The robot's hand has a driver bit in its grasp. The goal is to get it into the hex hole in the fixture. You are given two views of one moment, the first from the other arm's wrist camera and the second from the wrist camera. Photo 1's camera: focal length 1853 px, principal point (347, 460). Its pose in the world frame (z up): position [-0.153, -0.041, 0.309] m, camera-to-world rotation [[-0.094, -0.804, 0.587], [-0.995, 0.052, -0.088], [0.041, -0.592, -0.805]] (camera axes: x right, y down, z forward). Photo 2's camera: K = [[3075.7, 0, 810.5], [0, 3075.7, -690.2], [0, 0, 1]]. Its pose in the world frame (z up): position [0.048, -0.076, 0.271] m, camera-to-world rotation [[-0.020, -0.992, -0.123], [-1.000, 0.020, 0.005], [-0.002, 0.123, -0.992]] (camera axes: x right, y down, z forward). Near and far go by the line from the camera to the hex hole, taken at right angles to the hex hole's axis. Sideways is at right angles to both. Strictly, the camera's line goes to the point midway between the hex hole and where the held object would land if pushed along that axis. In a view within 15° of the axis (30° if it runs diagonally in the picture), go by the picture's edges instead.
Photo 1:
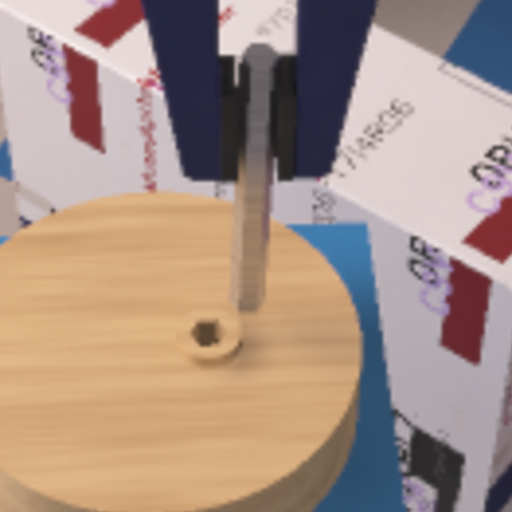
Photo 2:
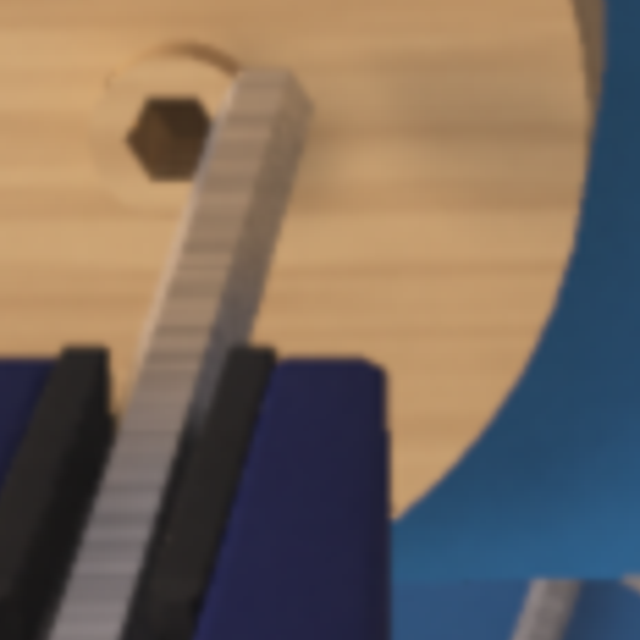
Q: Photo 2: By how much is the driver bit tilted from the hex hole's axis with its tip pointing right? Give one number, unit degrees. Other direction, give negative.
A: -4
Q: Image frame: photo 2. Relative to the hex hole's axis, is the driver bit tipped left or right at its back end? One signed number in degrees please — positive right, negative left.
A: 4
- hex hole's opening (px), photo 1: (208, 332)
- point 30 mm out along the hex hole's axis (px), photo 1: (203, 152)
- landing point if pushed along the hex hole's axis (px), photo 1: (246, 315)
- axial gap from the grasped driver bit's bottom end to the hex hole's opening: 2 mm
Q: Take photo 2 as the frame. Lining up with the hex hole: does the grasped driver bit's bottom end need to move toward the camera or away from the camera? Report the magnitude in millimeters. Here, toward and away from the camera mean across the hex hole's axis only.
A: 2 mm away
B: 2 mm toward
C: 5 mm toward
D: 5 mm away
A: D
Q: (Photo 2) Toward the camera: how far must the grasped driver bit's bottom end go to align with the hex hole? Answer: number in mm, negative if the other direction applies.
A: -5
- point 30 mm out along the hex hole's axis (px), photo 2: (1, 464)
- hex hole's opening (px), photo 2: (174, 139)
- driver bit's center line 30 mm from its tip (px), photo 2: (147, 494)
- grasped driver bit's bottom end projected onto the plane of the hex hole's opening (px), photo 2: (277, 84)
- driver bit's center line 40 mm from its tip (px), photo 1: (259, 70)
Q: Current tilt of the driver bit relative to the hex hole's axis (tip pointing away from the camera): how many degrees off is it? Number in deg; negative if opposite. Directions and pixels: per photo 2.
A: -4
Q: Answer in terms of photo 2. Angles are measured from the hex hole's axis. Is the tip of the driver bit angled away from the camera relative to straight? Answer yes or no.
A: no
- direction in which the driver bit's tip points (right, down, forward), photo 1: [-0.08, 0.52, 0.85]
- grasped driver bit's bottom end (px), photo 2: (267, 103)
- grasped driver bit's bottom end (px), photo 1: (246, 302)
